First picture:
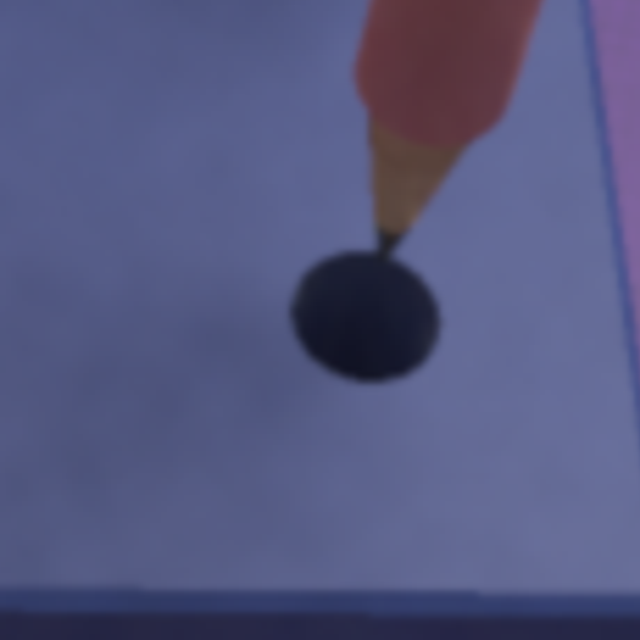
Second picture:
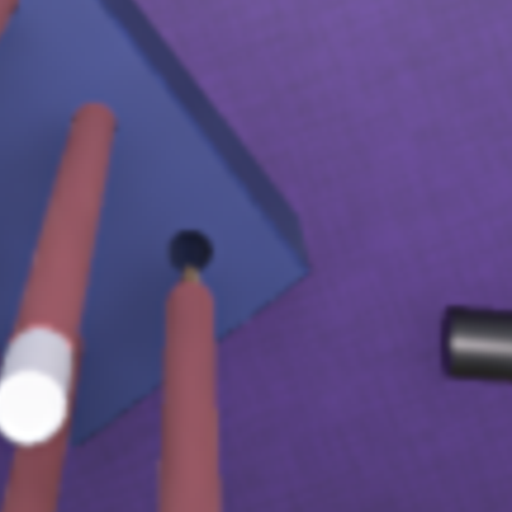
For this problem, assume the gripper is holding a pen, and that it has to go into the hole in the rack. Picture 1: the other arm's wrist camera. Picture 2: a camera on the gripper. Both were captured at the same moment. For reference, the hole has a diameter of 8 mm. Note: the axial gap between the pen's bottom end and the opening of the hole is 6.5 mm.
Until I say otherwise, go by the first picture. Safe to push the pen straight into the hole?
Yes. It's lined up and straight, so push it straight in.
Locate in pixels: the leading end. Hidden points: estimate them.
[383, 254]
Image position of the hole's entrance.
[365, 316]
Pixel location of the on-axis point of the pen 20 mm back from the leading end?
[444, 39]
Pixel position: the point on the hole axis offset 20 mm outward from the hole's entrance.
[422, 114]
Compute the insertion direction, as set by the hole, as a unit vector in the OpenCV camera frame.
[-0.03, 0.57, 0.82]
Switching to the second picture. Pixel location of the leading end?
[190, 265]
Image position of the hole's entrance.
[190, 251]
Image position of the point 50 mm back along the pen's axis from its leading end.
[189, 403]
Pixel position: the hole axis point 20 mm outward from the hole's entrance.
[189, 297]
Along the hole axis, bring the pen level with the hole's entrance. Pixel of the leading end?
[190, 251]
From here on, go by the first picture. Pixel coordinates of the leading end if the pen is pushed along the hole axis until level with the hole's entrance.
[365, 316]
